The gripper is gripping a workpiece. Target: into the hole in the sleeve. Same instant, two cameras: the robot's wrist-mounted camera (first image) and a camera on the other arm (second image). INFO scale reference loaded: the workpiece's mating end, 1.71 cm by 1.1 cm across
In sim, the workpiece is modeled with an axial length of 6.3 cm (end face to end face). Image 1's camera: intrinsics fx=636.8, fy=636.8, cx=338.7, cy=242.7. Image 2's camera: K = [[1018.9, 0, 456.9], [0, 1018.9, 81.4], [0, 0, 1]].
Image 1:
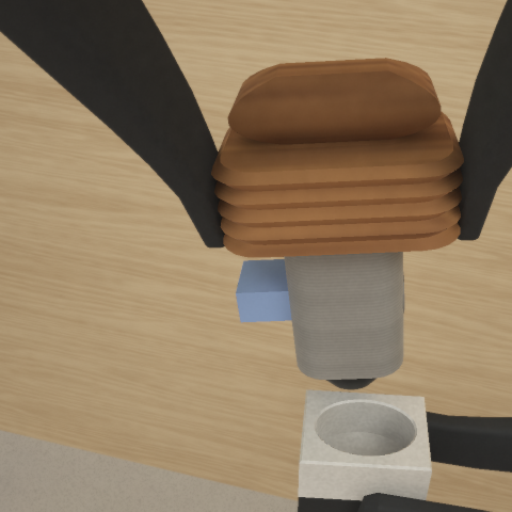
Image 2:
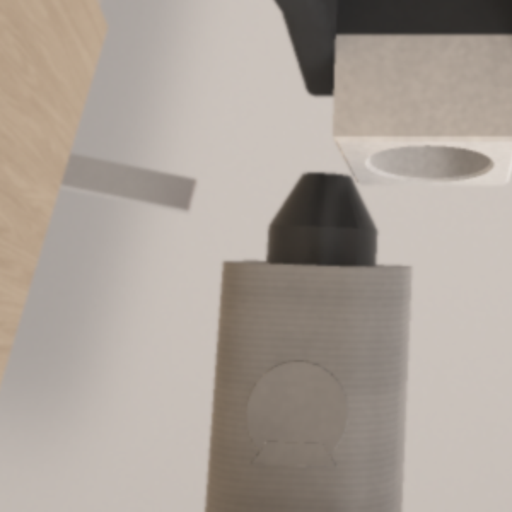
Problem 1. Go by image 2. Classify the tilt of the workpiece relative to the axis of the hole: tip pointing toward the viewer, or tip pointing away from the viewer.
toward
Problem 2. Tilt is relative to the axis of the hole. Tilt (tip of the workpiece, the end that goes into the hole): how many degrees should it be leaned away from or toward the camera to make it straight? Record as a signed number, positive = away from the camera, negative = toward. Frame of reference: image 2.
6°
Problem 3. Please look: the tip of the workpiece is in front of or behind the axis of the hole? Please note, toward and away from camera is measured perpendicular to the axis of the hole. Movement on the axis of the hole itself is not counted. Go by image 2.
behind
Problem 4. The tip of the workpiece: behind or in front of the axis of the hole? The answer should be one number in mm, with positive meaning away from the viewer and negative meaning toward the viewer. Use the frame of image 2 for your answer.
3.5
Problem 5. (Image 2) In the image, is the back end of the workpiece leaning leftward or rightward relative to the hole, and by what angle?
Leftward, 2°
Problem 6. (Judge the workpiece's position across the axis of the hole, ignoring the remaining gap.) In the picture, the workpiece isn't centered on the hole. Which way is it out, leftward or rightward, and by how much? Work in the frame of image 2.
Leftward, 10.5 mm
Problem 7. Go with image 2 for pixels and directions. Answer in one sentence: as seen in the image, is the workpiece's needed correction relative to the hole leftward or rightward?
Its needed correction is rightward.
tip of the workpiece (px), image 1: [351, 380]
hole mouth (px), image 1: [365, 426]
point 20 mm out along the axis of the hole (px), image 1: [374, 347]
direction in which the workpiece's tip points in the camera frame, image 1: [0.06, 0.85, 0.53]
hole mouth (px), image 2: [429, 165]
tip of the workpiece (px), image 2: [327, 175]
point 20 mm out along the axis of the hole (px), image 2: [428, 369]
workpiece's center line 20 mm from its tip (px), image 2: [315, 373]
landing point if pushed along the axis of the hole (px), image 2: [327, 170]
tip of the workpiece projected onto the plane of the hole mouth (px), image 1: [351, 382]
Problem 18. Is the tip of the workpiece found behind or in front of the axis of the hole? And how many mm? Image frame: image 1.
10.5 mm behind
